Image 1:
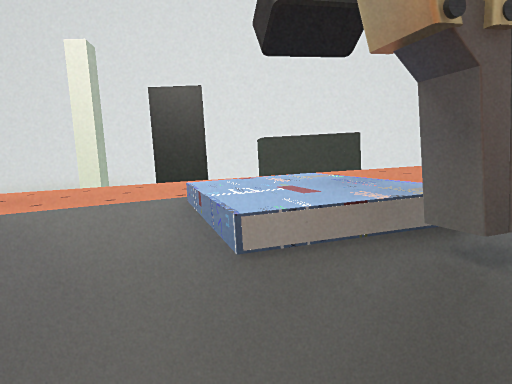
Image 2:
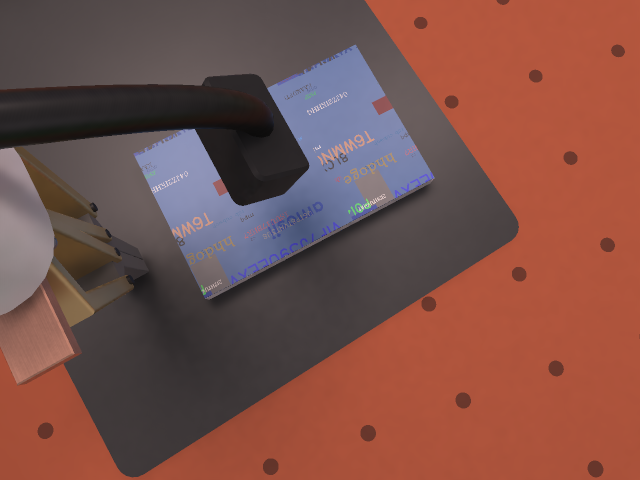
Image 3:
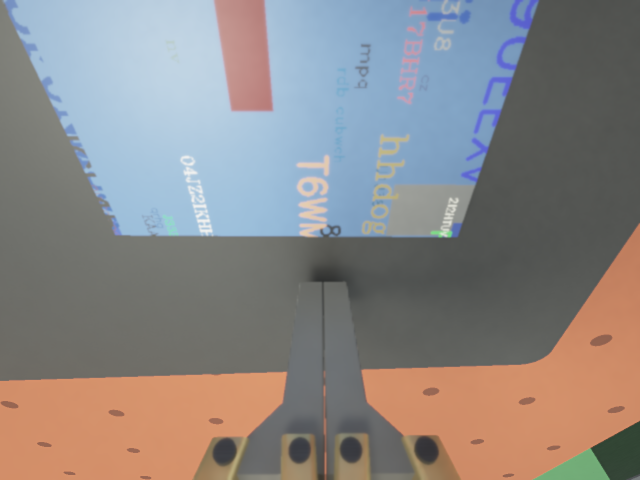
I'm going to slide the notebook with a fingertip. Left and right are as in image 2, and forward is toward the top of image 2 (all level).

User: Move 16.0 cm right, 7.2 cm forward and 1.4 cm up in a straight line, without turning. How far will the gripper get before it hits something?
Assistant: About 2.2 cm
